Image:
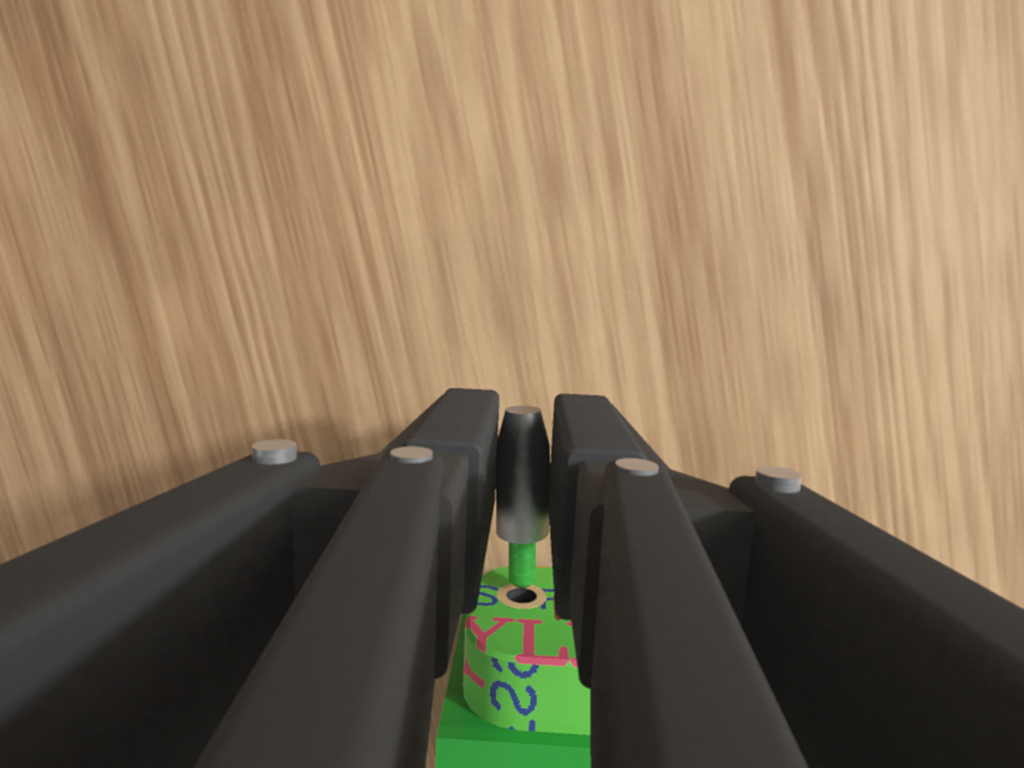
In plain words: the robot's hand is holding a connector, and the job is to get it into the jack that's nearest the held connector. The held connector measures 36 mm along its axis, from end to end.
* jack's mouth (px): (521, 595)
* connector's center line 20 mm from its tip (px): (522, 488)
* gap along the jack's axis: 1.7 mm
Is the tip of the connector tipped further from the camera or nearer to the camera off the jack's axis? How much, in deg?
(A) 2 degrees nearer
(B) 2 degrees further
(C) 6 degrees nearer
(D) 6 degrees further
B
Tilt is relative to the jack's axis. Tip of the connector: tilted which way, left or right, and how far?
2° to the right
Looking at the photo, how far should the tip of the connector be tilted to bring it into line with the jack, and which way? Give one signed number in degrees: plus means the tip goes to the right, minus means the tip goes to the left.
-2°
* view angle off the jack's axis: 61 degrees
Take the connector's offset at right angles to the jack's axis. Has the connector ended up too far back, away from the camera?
Yes
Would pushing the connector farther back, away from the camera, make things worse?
Yes
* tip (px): (522, 583)
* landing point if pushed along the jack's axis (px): (521, 591)
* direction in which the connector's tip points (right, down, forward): [0.00, 0.98, 0.19]
